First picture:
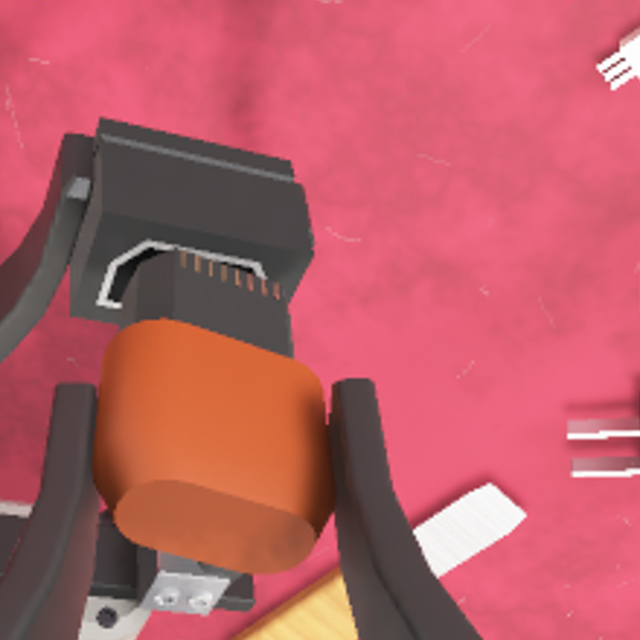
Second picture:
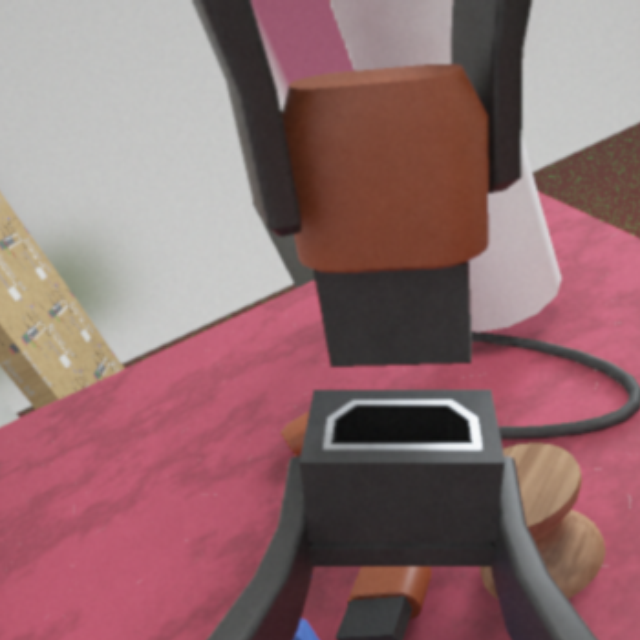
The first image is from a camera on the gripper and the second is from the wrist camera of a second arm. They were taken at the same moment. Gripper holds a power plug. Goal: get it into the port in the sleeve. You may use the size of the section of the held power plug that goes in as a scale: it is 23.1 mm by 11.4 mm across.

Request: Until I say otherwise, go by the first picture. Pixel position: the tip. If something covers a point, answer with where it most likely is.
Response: (213, 295)
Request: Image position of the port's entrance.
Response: (190, 286)
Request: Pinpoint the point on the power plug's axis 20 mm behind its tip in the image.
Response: (214, 395)
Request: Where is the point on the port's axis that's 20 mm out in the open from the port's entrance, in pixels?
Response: (201, 381)
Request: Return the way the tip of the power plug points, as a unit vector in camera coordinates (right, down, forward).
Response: [0.00, -0.67, 0.74]
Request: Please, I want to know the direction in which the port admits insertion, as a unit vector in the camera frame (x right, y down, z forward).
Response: [-0.08, -0.70, 0.71]
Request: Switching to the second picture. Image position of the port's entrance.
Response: (402, 423)
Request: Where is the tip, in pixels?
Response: (403, 349)
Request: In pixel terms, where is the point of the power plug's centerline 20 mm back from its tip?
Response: (391, 233)
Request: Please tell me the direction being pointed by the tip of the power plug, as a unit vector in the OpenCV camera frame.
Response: [0.09, 0.80, 0.59]
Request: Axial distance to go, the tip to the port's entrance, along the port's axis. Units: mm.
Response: 10.2 mm
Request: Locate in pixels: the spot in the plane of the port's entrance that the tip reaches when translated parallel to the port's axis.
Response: (403, 398)
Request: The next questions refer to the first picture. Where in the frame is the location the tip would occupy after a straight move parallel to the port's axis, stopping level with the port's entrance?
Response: (206, 249)
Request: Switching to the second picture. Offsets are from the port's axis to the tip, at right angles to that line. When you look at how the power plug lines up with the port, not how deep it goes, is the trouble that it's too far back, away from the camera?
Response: Yes
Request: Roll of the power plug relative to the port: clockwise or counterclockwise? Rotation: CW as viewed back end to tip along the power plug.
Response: Clockwise
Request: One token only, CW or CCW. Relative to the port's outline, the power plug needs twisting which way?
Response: CCW
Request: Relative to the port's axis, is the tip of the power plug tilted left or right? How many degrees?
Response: 5 degrees right
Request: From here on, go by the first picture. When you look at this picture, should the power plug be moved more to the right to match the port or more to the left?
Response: left
